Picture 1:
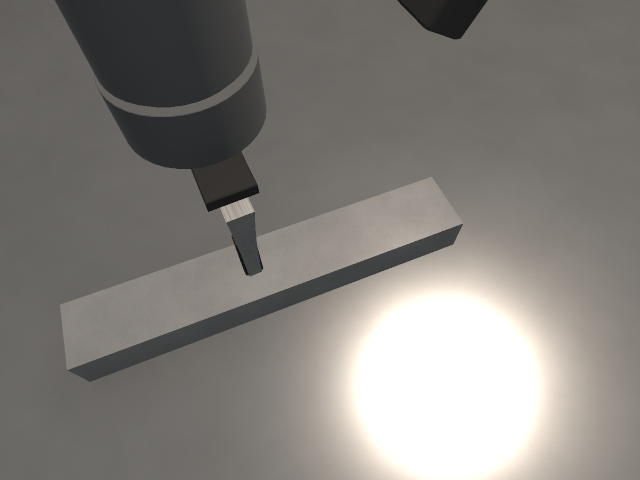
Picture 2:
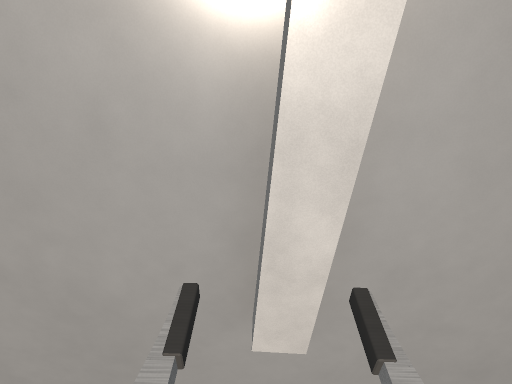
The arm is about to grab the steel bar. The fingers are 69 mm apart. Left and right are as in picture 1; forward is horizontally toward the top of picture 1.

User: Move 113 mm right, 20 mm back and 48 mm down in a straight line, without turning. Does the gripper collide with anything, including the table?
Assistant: Yes.
